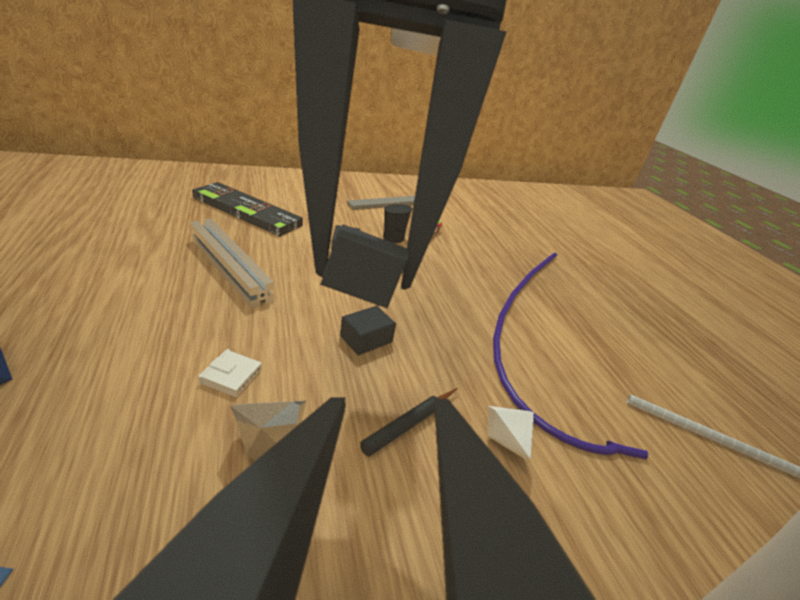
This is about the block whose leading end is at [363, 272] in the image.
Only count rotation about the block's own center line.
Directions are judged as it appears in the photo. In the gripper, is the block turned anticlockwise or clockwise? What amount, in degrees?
clockwise, 12°

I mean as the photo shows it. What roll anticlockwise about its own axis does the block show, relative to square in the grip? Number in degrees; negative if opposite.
-12
